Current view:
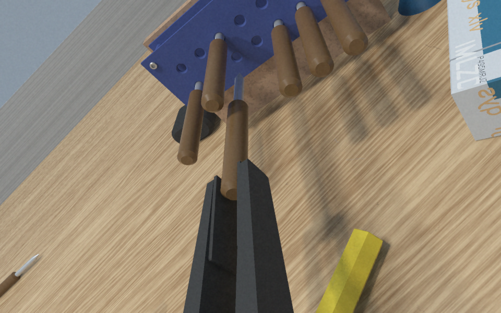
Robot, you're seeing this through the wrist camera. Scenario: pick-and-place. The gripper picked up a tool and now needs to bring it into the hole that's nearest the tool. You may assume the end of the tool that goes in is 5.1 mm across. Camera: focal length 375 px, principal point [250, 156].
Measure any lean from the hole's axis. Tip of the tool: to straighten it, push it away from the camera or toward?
Toward

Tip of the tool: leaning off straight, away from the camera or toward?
Away

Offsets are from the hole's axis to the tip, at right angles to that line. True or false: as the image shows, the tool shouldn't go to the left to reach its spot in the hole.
False

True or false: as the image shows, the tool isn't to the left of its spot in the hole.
True

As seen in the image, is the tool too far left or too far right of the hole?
Too far right
